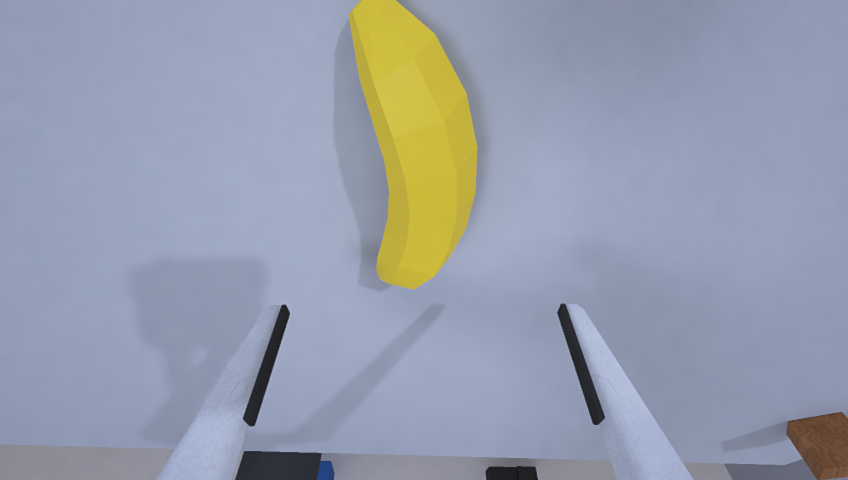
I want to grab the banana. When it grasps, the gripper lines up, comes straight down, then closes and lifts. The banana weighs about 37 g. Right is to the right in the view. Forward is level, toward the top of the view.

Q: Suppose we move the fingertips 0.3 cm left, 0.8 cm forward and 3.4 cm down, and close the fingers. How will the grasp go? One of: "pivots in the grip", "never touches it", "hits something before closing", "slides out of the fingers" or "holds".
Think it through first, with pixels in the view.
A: Open fingertips: (300, 214) and (530, 214)
Their height above the table: 0.7 cm
Way in: clear.
The fingers overlap it by 1.7 cm from their tips.
Width at the pads: 2.8 cm
Once gripped, the pads press on it about 10° from head-on.
Weight: about 37 g
Center of mass: (419, 189), 1.4 cm horizontally from the middle of where it's gripped
The pads can hold that.
Answer: holds

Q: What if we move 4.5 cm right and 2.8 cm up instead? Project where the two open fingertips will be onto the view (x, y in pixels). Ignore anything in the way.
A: (441, 402) and (772, 401)

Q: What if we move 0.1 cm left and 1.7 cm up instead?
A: (267, 361) and (571, 360)

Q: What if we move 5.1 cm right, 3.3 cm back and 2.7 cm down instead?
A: (447, 301) and (641, 300)

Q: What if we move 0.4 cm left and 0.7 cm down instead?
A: (282, 291) and (540, 290)

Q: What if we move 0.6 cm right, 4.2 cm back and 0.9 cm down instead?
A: (336, 352) and (538, 351)

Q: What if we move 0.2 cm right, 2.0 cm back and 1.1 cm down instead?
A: (315, 315) and (540, 314)

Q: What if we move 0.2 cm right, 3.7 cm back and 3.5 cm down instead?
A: (335, 292) and (519, 291)
